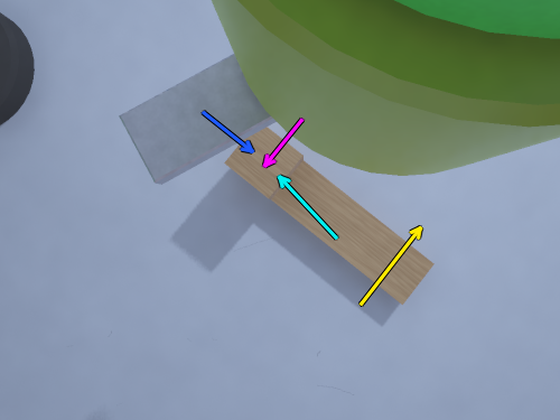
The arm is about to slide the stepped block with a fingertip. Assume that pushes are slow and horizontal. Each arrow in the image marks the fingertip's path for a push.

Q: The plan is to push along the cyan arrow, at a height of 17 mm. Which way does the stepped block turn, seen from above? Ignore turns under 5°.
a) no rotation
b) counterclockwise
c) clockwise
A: a
